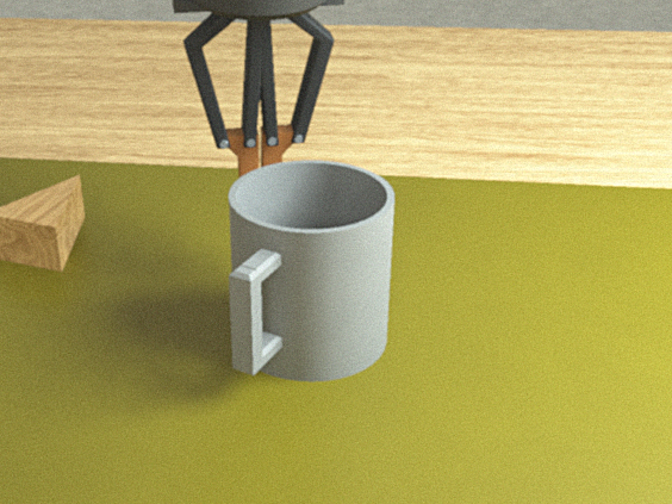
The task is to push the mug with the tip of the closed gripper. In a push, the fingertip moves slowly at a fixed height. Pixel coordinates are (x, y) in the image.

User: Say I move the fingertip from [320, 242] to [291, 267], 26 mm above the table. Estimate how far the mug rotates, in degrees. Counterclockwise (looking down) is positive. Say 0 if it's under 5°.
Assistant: 19
